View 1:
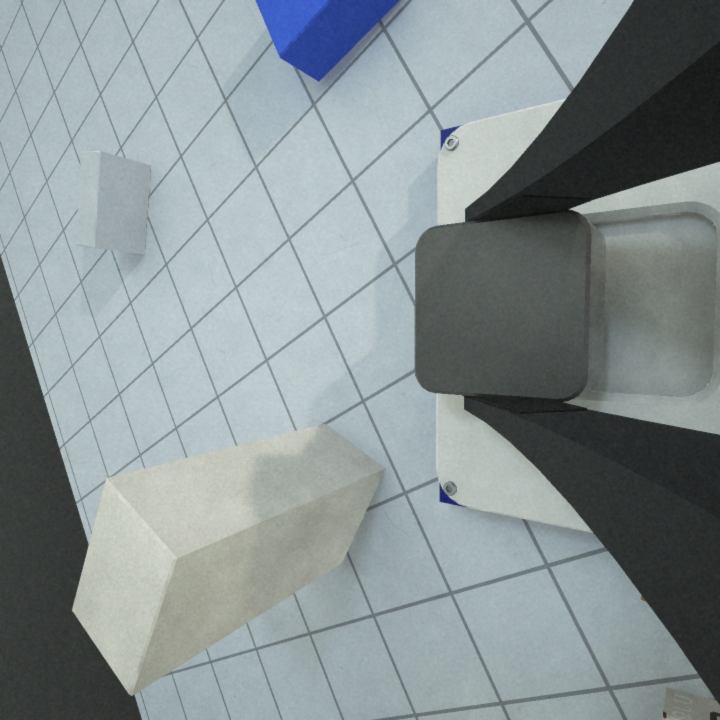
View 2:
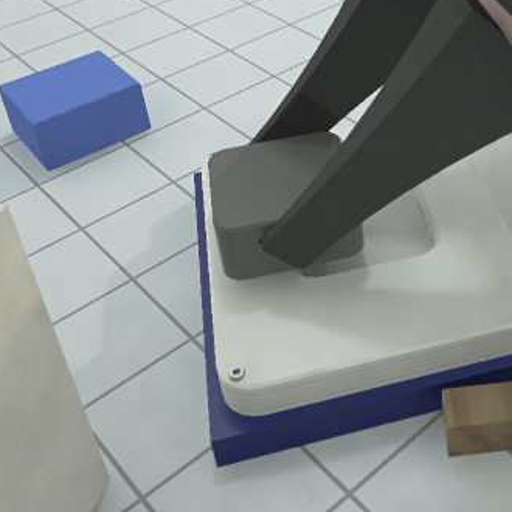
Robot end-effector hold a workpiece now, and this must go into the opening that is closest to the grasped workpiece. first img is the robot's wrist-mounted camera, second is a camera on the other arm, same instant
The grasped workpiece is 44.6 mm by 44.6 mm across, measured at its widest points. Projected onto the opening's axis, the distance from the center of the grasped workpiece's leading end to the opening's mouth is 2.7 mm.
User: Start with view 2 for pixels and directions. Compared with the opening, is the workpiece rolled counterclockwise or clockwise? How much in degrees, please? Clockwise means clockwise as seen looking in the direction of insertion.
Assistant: 0 degrees
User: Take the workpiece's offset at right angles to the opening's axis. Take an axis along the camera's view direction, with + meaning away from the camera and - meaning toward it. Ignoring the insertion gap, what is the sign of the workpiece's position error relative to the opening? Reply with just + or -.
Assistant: -
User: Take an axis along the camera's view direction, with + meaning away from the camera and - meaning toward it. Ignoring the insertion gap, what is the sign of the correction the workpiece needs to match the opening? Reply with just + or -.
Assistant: +
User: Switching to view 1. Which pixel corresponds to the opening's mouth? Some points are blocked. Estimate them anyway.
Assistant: [609, 306]
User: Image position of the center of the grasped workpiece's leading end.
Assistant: [518, 311]
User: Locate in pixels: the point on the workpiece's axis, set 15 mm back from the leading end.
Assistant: [500, 309]
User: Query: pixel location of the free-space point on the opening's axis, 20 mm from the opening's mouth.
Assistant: [594, 304]
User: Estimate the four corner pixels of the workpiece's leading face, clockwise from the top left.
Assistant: [449, 242], [603, 225], [599, 392], [447, 383]
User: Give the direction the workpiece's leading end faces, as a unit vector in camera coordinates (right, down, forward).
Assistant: [0.57, -0.04, 0.82]
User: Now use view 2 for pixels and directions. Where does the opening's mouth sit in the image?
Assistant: [357, 217]
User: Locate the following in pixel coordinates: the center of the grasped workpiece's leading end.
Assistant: [288, 225]
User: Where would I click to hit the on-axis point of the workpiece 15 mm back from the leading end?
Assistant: [283, 189]
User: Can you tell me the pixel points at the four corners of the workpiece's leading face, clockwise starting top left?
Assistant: [219, 200], [341, 176], [365, 254], [227, 283]
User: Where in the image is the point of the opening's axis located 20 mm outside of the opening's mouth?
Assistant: [352, 169]
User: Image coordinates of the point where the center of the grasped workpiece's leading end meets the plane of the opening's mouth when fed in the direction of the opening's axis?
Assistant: [289, 232]
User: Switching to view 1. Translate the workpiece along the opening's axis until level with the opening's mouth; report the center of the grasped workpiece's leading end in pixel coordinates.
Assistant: [521, 311]
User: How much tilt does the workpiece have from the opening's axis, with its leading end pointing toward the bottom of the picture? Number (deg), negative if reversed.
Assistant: +1
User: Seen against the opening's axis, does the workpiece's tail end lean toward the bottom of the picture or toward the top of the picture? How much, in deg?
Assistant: up, 1 degree
